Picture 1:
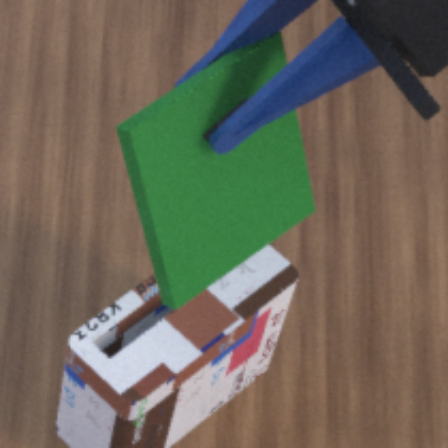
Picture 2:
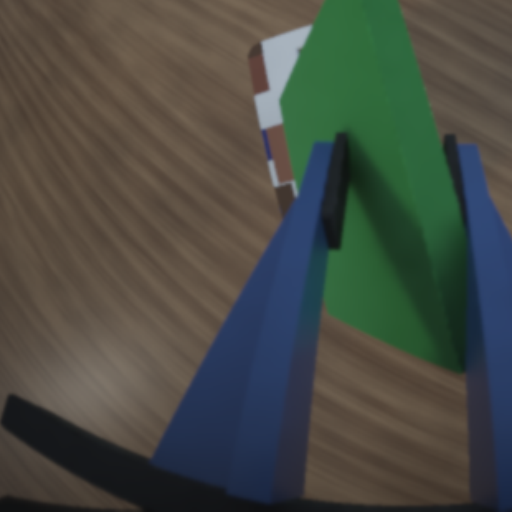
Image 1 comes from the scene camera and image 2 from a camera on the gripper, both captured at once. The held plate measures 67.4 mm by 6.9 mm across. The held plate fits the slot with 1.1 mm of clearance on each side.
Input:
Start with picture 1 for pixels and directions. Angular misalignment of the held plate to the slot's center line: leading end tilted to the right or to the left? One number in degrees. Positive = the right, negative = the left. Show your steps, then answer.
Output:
Leading end at (240, 257)
50 mm back along its center line: (211, 131)
If it were straight, that would be at (267, 163)
The difference has a component of 61.7 px to the left
At about 3.09 px/mm, that's 61.7 / 3.09 = 20.0 mm
Its tail end leans asin(20.0 / 50) = 24° that way, so its leading end points to the right
Final answer: 24
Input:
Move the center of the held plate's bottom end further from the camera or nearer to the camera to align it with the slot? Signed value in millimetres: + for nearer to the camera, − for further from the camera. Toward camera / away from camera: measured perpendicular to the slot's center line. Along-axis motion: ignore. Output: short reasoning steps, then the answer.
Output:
Picture 1: leading end at (240, 257), slot at (172, 295)
Picture 2: leading end at (310, 203), slot at (330, 135)
Let g be the gap along the axis, d the offset away from picture 1's camera, and s the offset to the right in picture 1
s ≈ 19.5 mm
In picture 1 it looks 18.1 mm out along the axis: 0.59 g + 0.8 d - 0.02 s = 18.1
In picture 2 it looks -8.4 mm out along the axis: 0.27 g - 0.96 d + 0.04 s = -8.4
Solving: g = 13.3 mm, d = 13.3 mm
Final answer: 13.3
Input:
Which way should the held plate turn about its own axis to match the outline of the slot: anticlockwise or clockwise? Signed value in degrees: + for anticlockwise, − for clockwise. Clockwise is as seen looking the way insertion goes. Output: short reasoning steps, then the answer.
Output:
Across its leading end, its midline runs from (169, 307) to (308, 208)
Matched to the slot, that would run from (171, 308) to (306, 208)
So it's rolled about 2° clockwise
Final answer: 2
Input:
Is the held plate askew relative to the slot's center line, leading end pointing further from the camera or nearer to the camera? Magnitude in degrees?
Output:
Nearer, 17°
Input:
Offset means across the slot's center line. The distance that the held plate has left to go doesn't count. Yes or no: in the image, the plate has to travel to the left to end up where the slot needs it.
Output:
Yes
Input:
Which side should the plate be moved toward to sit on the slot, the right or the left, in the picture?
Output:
left
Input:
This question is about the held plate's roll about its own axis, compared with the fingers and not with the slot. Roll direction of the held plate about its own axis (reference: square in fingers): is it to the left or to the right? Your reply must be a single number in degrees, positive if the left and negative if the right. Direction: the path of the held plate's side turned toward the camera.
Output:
-17
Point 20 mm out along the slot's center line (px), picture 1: (180, 261)
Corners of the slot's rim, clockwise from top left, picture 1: (91, 341), (232, 236), (250, 252), (109, 357)
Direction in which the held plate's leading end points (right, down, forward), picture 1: [0.27, 0.75, 0.61]
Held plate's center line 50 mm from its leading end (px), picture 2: (371, 171)
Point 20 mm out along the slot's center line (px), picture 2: (316, 123)
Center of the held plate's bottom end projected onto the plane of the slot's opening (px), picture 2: (321, 203)
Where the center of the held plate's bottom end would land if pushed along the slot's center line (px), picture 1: (234, 280)
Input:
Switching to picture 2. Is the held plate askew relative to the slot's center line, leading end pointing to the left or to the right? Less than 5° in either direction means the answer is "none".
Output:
Left
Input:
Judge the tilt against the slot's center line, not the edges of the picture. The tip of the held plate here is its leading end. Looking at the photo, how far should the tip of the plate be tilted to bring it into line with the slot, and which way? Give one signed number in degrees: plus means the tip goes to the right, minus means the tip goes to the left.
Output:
27°
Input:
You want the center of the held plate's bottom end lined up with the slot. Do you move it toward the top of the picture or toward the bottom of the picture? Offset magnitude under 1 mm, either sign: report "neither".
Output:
Up
